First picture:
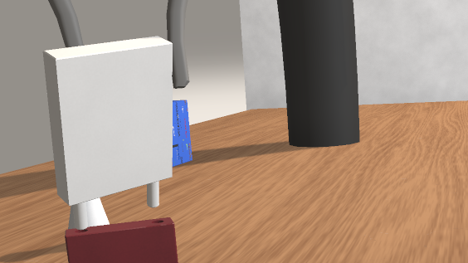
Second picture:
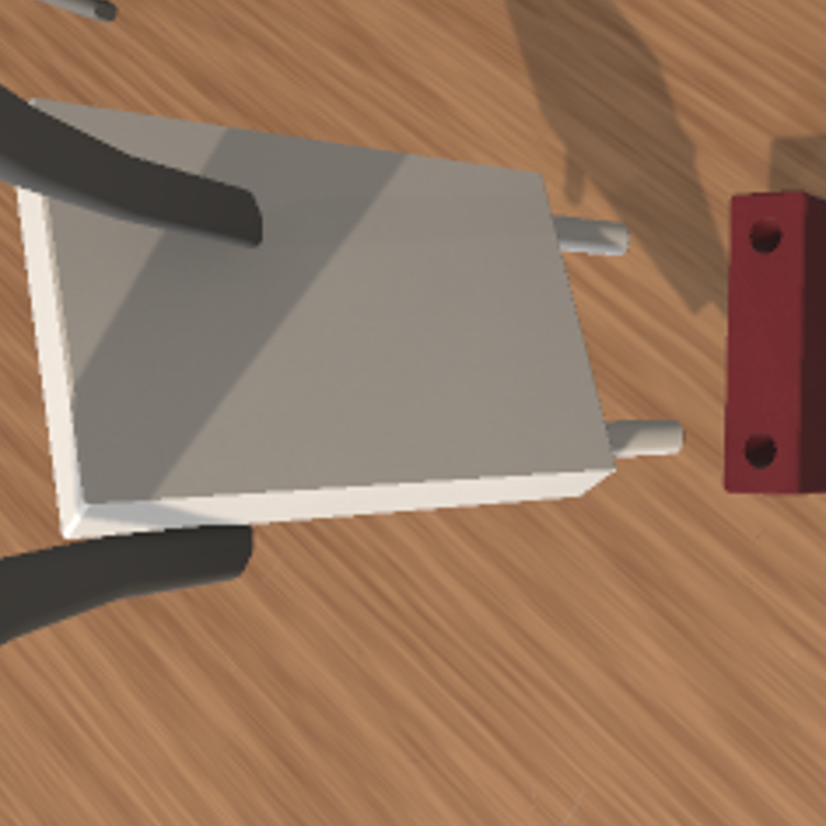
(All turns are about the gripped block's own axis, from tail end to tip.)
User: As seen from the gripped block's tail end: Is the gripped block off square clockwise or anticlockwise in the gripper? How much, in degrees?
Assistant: Anticlockwise, 24°
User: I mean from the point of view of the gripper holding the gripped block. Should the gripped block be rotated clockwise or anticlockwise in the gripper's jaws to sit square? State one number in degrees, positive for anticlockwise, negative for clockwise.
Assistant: -24
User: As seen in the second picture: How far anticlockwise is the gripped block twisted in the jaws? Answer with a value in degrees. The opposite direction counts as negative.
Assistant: 24
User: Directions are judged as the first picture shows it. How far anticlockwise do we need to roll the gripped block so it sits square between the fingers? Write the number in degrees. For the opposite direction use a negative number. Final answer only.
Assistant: -24
